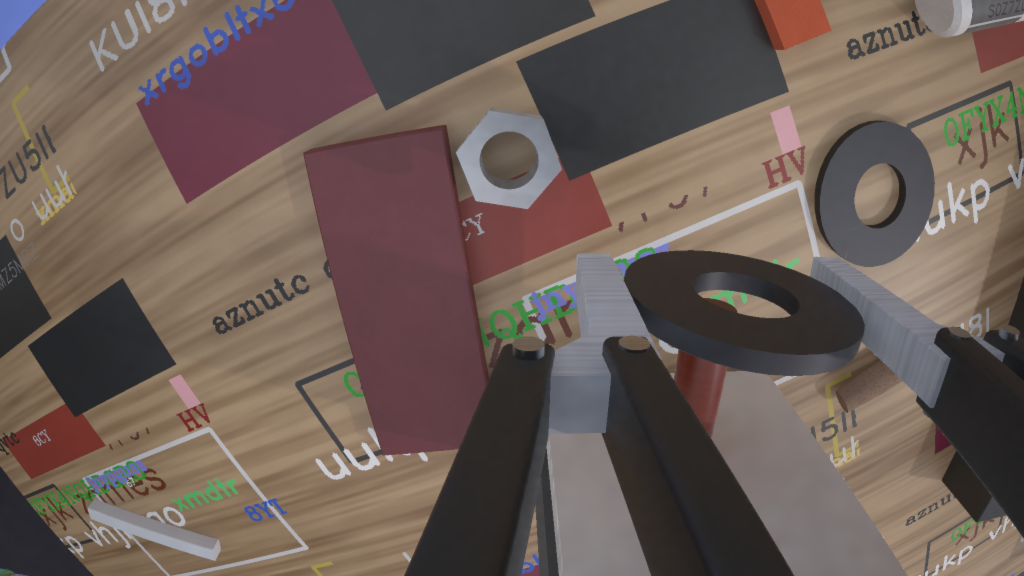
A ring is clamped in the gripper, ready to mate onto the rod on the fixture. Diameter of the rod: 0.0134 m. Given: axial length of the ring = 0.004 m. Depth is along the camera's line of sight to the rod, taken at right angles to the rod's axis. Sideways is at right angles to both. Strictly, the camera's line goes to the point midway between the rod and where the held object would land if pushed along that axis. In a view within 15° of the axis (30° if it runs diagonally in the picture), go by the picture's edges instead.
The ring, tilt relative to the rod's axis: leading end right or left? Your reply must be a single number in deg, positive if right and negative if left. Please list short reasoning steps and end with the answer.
Leading end at [742, 312]
10 mm back along its center line: [752, 267]
If it were straight, that would be at [749, 267]
The difference has a component of 2.6 px right
At about 4.82 px/mm, that's 2.6 / 4.82 = 0.5 mm
Its back end leans asin(0.5 / 10) = 3° that way, so its leading end points left
Answer: -3

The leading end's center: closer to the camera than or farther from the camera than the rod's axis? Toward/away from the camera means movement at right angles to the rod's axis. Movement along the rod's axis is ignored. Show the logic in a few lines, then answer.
Leading end at [742, 312], rod at [711, 308]
Gap along the axis ≈ 8.4 mm
Pushed straight on, it lands at [735, 348]
Its miss has a component of 35.1 px closer to the camera
Scale that way ≈ 1.77 px/mm
Offset = 35.1 / 1.77 = 19.8 mm
Answer: Closer

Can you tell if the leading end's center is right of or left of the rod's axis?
Right

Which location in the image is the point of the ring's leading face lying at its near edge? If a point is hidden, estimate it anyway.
[736, 369]

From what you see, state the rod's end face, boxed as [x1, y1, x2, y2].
[684, 297, 737, 319]

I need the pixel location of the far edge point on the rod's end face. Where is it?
[713, 298]

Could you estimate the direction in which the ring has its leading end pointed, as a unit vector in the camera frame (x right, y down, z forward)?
[-0.06, 0.92, 0.39]

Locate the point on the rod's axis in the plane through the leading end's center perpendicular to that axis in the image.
[715, 276]
